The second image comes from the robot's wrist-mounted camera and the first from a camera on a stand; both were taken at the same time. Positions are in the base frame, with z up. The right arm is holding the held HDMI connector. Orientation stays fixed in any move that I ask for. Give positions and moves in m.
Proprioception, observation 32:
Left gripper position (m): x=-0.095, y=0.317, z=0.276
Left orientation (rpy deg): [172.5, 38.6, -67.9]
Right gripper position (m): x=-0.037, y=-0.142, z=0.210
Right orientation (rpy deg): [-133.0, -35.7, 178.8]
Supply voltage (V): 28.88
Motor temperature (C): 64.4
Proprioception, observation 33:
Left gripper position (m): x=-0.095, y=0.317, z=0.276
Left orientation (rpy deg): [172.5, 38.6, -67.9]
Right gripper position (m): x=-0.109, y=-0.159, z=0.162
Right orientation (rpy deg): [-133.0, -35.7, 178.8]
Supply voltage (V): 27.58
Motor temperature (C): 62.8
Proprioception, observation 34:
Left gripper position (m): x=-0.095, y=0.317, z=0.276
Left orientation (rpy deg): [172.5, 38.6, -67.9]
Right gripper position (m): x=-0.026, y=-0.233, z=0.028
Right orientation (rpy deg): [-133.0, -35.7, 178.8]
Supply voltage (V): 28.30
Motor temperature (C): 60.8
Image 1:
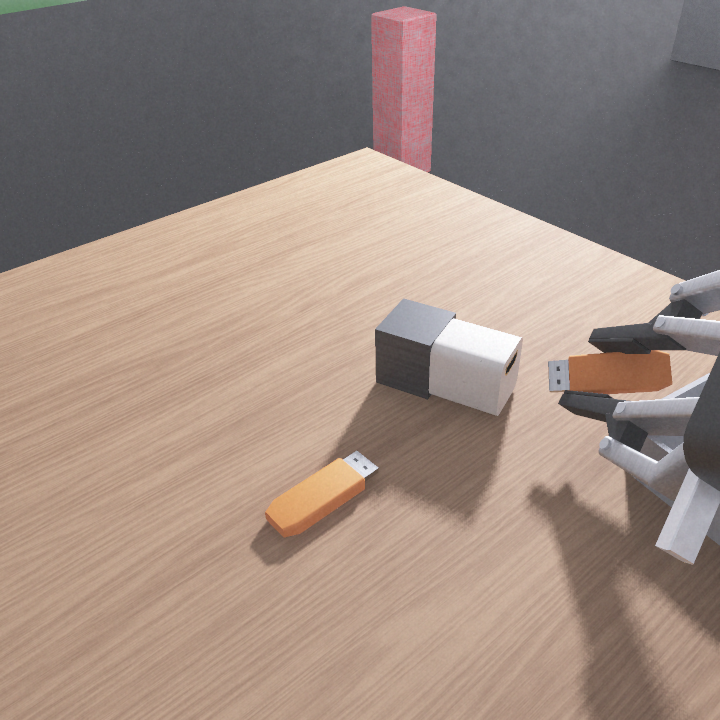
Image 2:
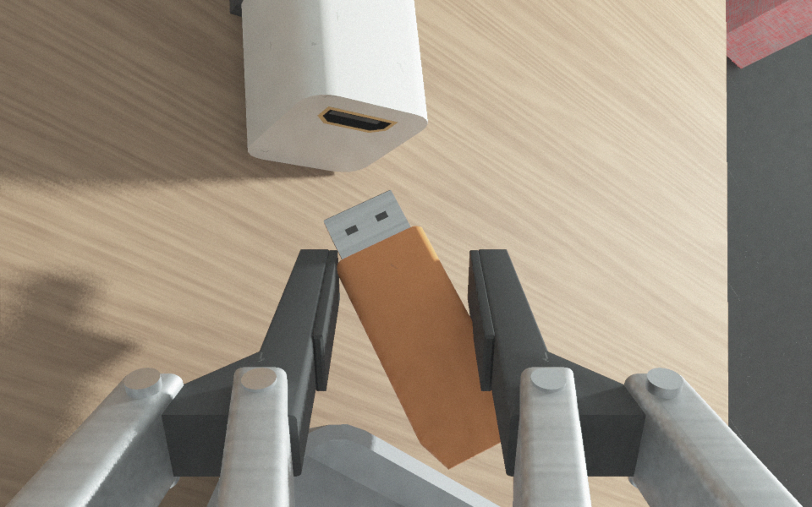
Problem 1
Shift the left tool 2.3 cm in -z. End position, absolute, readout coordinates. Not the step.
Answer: x=-0.095, y=0.317, z=0.253
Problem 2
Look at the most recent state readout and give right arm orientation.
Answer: [-133.0, -35.7, 178.8]
